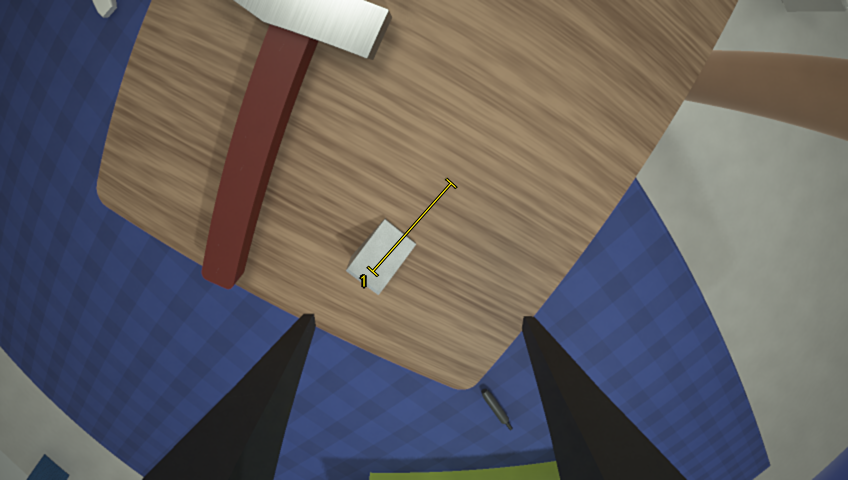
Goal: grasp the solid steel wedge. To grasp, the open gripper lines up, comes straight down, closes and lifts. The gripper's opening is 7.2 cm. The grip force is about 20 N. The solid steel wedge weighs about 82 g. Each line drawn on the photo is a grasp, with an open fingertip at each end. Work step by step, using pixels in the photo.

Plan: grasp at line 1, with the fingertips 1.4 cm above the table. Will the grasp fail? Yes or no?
Open fingertips: [372, 271] and [451, 183]
Way in: a finger hits the solid steel wedge at [366, 274].
Answer: Yes
